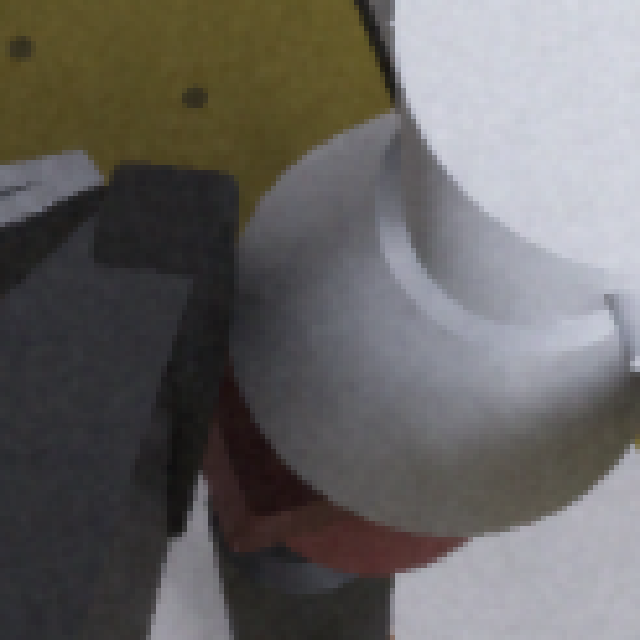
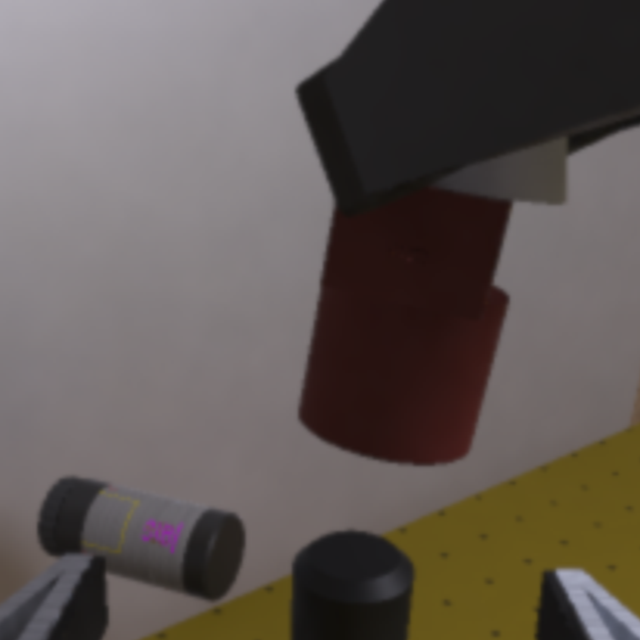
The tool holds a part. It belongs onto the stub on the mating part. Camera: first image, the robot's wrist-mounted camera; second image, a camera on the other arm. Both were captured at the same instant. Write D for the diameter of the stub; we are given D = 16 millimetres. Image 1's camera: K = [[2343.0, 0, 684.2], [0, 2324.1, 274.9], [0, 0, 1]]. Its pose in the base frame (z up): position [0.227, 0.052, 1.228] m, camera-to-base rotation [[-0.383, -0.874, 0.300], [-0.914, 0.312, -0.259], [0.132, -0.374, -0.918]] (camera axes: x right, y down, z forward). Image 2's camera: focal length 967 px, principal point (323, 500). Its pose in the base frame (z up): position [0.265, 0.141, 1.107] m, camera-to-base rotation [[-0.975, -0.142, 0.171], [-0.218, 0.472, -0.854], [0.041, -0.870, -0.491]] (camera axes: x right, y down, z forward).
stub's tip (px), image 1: (303, 493)
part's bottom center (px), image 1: (373, 434)
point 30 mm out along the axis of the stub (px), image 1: (296, 372)
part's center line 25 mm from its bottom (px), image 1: (433, 345)
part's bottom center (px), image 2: (383, 430)
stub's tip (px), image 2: (354, 554)
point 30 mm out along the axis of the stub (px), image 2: (369, 333)
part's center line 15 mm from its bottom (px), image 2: (409, 314)
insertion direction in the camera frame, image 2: [-0.04, 0.87, 0.49]
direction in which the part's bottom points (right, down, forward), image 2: [-0.18, 0.90, 0.40]
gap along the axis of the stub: 1.56 cm
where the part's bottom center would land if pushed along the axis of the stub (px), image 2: (375, 536)
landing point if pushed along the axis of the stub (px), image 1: (371, 492)

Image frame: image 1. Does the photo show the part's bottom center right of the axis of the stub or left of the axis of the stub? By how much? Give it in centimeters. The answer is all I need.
right, 0.55 cm

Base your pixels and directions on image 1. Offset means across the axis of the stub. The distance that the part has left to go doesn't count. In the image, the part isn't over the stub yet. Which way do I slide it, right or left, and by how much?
Left, 5.5 mm

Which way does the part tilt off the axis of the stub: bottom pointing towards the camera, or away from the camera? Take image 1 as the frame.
away
